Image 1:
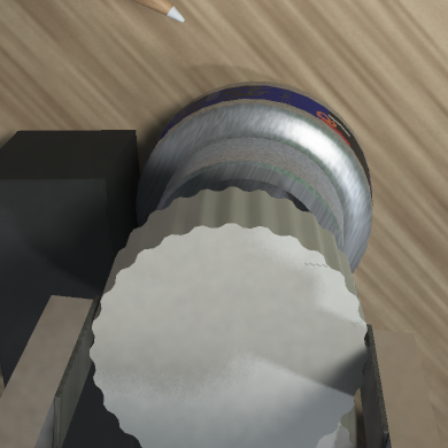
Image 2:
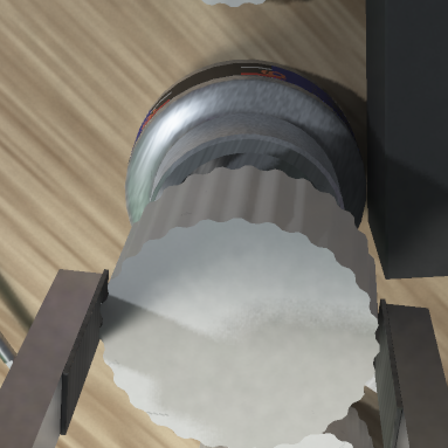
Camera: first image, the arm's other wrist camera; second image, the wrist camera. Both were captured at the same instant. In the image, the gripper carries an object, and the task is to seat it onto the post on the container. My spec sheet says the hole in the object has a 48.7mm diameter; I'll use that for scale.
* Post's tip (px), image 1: (244, 252)
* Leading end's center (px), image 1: (231, 305)
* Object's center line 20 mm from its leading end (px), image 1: (230, 351)
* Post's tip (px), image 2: (246, 229)
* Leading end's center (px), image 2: (248, 279)
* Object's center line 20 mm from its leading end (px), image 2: (238, 337)
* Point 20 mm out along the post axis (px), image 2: (247, 269)
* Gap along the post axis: 0.0244 m
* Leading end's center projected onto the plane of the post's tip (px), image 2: (247, 229)
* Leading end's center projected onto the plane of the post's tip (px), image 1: (243, 252)

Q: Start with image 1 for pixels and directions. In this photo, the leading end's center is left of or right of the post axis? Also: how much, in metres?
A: Left, 0.0002 m

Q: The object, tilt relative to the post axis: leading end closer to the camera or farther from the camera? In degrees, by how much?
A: Farther, 6°

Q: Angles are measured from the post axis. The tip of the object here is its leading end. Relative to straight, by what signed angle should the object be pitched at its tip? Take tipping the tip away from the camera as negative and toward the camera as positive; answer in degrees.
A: +6°

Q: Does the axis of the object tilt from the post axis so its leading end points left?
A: Yes

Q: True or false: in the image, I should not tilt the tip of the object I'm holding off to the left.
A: True
